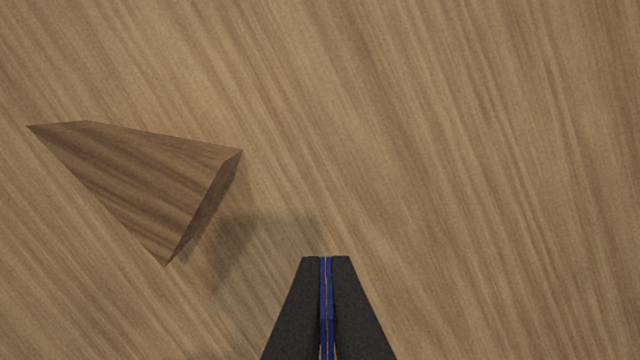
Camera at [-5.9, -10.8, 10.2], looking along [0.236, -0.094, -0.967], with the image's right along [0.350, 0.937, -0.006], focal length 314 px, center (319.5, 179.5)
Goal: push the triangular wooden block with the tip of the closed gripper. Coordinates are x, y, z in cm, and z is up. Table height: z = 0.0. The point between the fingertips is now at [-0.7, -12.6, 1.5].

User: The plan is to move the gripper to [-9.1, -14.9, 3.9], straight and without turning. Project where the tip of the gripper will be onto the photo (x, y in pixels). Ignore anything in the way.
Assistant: [50, 10]

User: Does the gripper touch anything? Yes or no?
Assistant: No
